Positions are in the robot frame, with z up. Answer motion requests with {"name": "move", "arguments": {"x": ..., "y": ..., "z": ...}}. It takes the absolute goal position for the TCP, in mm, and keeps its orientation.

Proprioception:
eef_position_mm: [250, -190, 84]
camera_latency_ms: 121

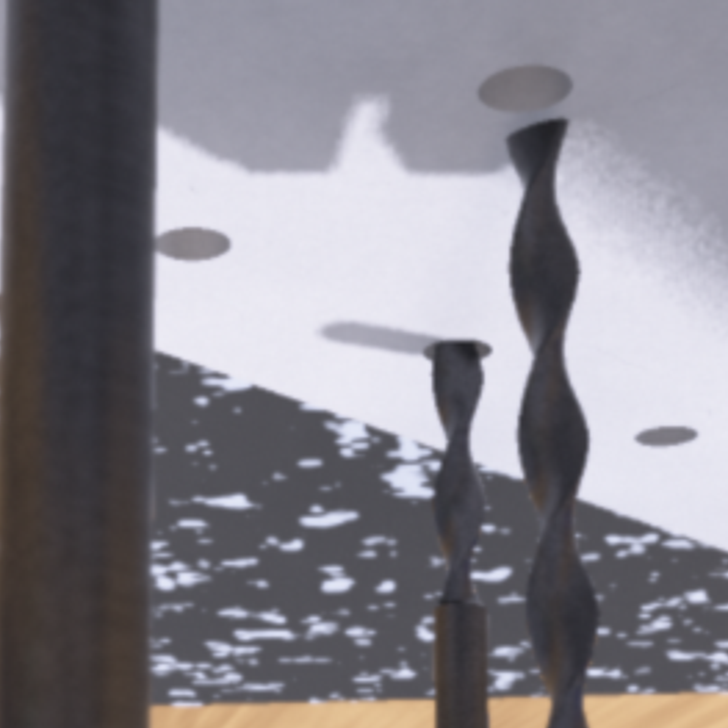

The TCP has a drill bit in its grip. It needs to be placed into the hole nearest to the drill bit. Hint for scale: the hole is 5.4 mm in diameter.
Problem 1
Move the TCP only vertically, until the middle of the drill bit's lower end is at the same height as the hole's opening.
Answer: {"name": "move", "arguments": {"x": 250, "y": -190, "z": 82}}
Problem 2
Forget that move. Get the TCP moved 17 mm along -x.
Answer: {"name": "move", "arguments": {"x": 233, "y": -190, "z": 84}}
